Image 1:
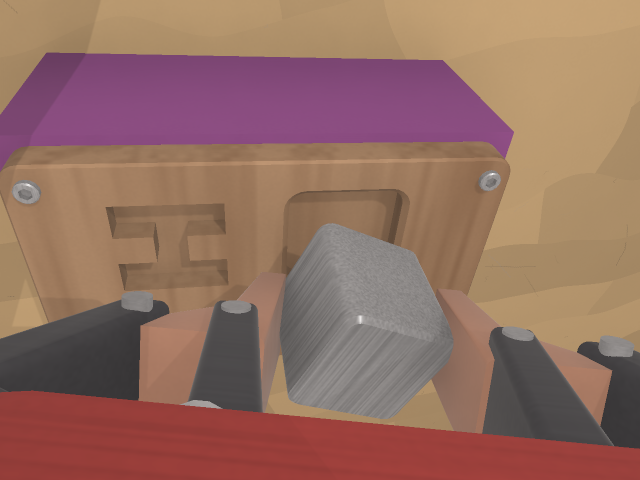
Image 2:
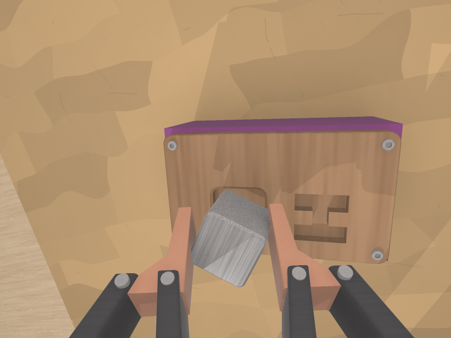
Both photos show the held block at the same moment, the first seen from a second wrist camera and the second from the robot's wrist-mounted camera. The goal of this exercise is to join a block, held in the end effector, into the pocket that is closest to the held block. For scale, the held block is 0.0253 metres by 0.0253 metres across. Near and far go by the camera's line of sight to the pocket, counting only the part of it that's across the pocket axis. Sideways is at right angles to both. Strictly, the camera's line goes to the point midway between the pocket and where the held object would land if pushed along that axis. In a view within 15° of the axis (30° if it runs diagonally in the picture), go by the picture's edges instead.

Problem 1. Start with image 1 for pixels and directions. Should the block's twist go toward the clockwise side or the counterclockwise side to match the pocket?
counterclockwise
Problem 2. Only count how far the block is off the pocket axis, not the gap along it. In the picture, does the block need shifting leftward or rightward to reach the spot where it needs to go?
It needs shifting rightward.
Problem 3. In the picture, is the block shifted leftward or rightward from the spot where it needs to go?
It's shifted leftward.
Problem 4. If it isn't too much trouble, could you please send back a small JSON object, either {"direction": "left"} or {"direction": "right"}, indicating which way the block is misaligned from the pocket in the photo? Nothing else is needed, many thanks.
{"direction": "left"}
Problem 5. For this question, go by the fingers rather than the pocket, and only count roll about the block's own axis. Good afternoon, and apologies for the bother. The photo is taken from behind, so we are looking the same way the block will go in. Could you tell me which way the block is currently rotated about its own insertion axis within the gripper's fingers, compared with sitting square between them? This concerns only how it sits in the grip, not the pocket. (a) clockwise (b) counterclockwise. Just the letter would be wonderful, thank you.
a
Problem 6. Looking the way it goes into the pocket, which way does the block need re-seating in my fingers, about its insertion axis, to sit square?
Counterclockwise
